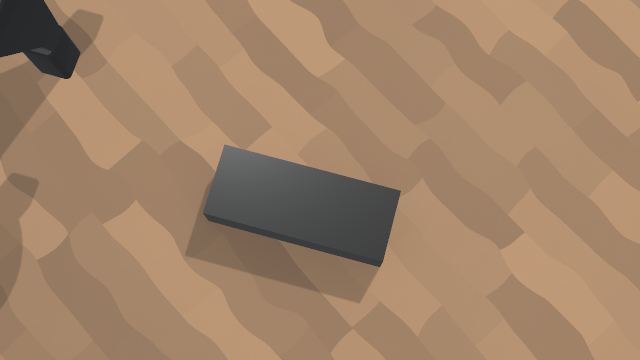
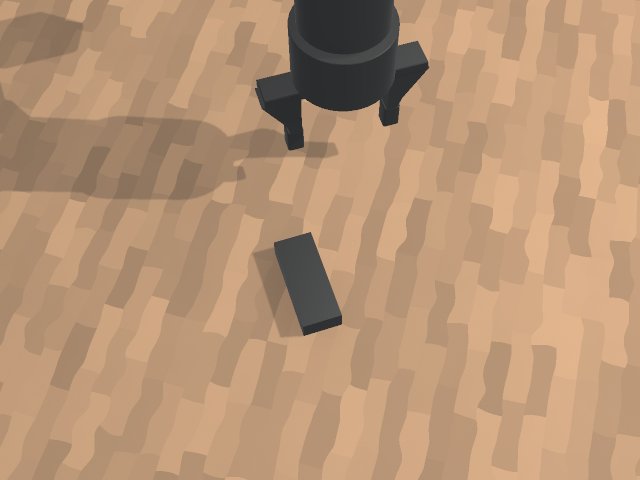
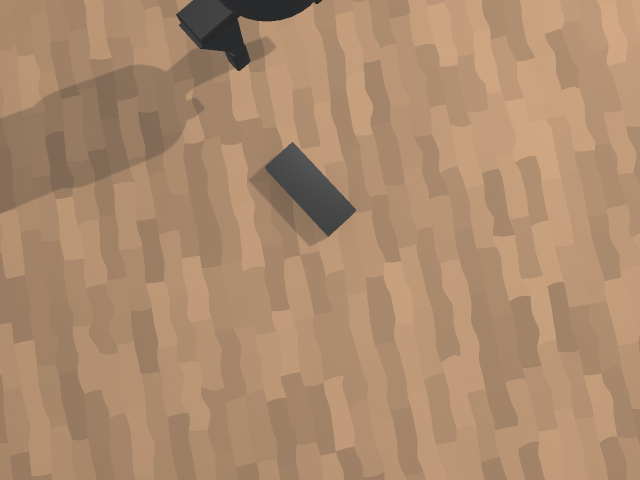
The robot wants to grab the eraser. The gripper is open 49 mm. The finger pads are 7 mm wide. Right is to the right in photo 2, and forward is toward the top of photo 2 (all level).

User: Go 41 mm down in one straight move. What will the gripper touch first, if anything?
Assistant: The table
